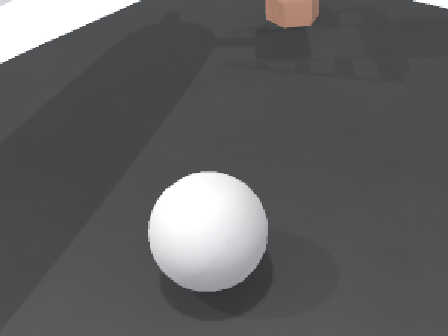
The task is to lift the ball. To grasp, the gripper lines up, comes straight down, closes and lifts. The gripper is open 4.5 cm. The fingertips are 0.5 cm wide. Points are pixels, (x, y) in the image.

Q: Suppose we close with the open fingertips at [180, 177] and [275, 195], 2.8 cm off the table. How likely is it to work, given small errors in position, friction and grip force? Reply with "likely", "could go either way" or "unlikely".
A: unlikely
